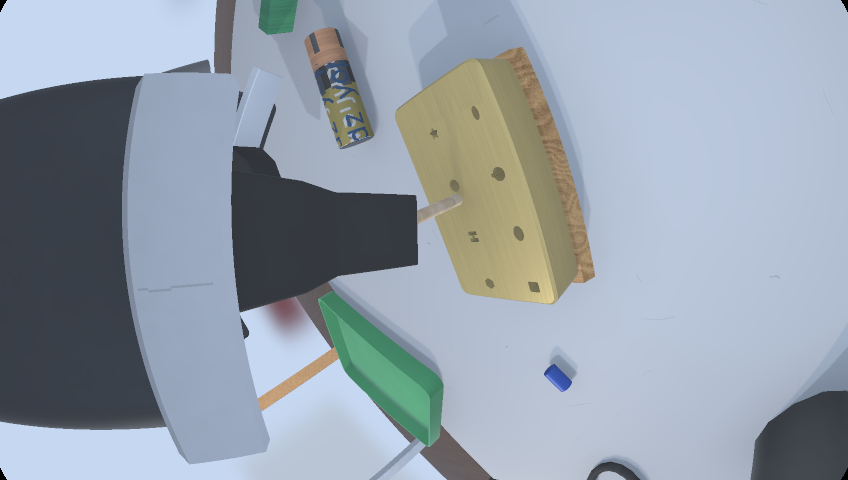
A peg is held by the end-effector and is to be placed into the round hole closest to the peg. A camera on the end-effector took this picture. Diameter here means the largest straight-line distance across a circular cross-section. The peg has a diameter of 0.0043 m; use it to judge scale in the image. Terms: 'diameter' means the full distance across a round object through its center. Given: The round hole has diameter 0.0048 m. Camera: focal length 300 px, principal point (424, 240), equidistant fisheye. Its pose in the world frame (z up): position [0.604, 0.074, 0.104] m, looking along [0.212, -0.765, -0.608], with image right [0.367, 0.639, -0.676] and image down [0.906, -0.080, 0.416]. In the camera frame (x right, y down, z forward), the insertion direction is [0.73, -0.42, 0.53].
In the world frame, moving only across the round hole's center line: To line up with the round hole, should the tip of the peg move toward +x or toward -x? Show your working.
Move toward the bottom of the picture ≈ -5.0 mm, along [0.99, 0.14, 0.01]
Move further from the camera ≈ 0.0 mm, along [0.14, -0.99, -0.09]
x: -5.0 × 0.99 + 0.0 × 0.14 = -5.0 mm
Final answer: -x
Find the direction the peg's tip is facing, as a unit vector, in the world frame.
[0.04, 0.05, -1.00]
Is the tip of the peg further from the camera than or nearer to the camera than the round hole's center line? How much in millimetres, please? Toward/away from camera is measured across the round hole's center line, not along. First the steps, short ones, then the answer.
Tip at (457, 199), round hole at (454, 185)
Gap along the axis ≈ 1.5 mm
Pushed straight in, it lands at (460, 197)
Its miss has a component of 0.1 px nearer to the camera
Scale that way ≈ 1.8 px/mm
Offset = 0.1 / 1.8 = 0.1 mm
Final answer: nearer, 0.1 mm
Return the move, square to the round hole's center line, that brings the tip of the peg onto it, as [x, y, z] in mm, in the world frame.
[-5.0, -0.7, -0.1]
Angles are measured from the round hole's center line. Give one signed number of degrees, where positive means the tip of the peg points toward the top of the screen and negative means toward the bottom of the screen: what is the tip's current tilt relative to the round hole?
-2
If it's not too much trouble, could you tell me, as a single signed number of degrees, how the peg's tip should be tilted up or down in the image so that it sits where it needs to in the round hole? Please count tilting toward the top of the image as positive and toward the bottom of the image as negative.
+2°
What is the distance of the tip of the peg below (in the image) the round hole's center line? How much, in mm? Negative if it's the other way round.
5.0
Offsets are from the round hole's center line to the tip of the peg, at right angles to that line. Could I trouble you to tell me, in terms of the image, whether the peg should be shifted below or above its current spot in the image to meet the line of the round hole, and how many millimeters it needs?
Above, 5.0 mm
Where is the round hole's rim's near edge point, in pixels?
(458, 183)
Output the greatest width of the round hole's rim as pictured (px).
13 px
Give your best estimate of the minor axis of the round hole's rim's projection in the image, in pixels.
9 px
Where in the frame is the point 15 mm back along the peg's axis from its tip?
(428, 212)
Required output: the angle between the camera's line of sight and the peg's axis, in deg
46 degrees
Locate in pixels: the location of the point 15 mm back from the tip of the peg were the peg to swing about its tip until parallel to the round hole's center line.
(428, 214)
